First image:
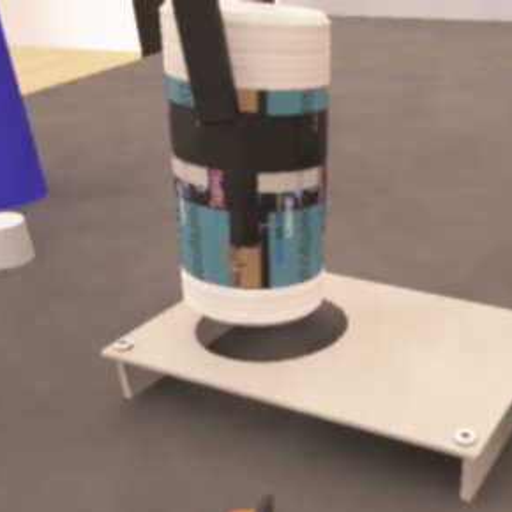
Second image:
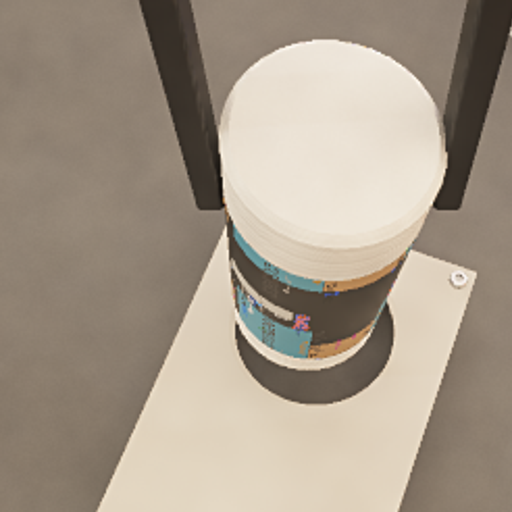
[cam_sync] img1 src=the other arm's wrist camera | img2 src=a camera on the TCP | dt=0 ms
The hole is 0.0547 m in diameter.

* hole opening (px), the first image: [272, 322]
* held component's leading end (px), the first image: [254, 299]
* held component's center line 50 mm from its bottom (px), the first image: [250, 148]
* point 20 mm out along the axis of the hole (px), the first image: [266, 269]
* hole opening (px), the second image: [315, 328]
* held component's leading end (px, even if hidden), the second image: [305, 302]
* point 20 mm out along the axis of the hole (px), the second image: [316, 301]
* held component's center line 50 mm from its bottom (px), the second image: [319, 227]
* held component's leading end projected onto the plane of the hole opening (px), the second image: [305, 316]
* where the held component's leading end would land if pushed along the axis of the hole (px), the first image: [257, 325]
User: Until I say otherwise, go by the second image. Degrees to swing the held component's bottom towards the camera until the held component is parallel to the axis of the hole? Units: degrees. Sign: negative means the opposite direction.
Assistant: 4
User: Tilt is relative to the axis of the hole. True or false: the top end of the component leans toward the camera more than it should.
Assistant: True
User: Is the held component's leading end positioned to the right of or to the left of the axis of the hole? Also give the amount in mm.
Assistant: left, 4 mm
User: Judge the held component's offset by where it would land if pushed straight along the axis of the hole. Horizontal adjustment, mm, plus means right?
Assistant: 4 mm
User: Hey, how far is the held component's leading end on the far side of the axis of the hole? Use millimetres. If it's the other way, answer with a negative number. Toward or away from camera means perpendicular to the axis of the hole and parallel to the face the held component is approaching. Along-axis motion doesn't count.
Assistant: 4
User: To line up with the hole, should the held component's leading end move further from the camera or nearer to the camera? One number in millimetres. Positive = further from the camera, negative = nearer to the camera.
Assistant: -4
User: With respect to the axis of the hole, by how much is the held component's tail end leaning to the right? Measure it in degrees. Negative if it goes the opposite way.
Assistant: 3
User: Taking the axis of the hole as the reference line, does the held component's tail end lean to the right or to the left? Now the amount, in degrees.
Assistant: right, 3°
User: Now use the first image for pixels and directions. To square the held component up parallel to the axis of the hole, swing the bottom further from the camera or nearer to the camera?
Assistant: further
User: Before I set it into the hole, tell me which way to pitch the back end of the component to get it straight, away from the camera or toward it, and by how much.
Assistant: Toward the camera by 2°
